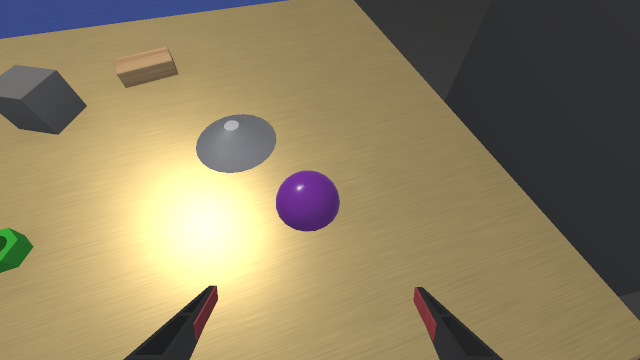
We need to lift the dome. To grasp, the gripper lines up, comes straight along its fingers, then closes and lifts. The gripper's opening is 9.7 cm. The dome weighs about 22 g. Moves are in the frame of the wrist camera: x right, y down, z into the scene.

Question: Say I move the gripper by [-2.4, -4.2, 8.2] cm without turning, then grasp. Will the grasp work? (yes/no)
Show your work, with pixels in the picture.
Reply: Open fingertips: [225, 196] and [348, 198]
Their height above the table: 0.8 cm
Way in: clear.
The fingers overlap it by 2.0 cm from their tips.
Width at the pads: 4.8 cm
Once gripped, the pads press on it about 20° from head-on.
Weight: about 22 g
Center of mass: [307, 195]
The pads can hold that.
Answer: yes
